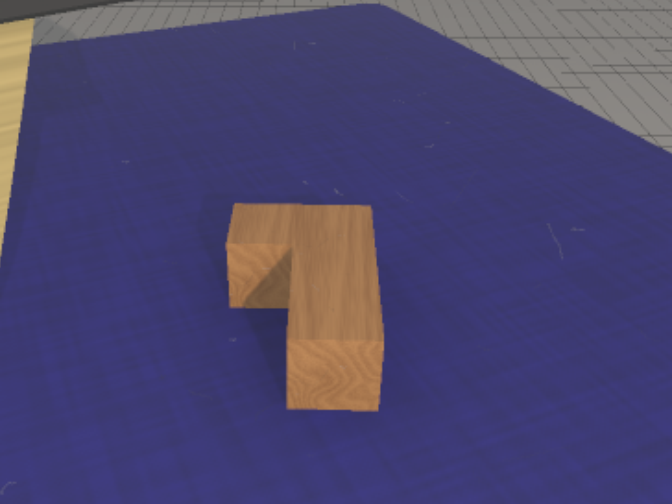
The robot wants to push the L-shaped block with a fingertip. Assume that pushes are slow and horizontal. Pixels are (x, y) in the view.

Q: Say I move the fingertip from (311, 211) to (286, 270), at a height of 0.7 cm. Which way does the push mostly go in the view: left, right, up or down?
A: down

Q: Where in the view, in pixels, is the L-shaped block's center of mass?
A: (316, 287)

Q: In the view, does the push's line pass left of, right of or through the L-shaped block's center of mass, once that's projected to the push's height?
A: Left of it

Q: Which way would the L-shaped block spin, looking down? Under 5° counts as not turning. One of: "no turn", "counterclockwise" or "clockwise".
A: counterclockwise
